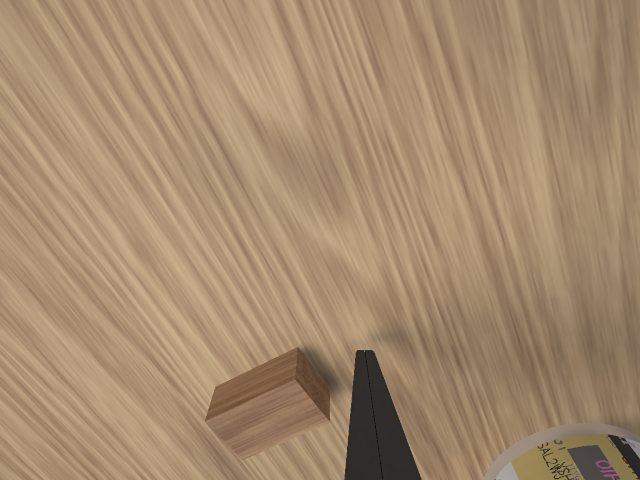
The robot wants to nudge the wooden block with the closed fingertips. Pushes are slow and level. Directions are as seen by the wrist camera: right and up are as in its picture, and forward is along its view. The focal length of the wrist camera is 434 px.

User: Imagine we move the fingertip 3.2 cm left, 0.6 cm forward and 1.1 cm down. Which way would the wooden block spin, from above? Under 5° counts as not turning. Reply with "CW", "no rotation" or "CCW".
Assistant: CCW
